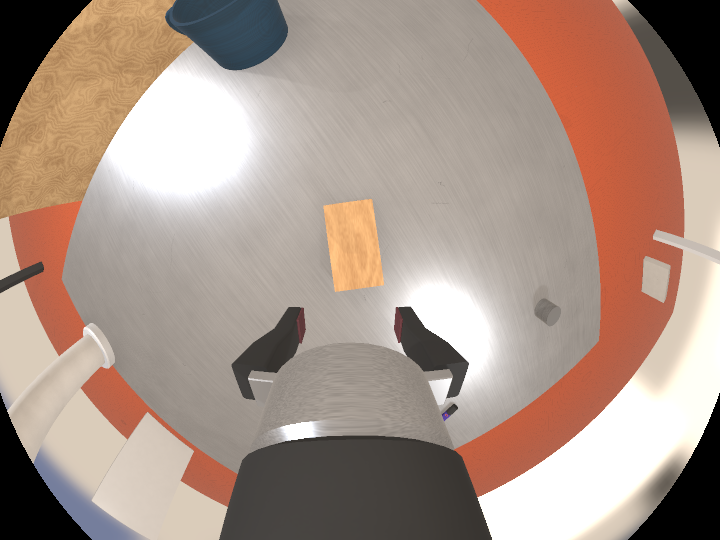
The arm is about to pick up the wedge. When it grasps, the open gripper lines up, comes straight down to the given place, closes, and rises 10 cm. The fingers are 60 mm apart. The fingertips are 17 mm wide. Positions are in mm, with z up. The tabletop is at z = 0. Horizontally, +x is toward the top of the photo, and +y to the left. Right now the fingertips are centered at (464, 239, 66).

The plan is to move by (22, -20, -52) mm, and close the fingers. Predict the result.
A finger hits the wedge on the way in.
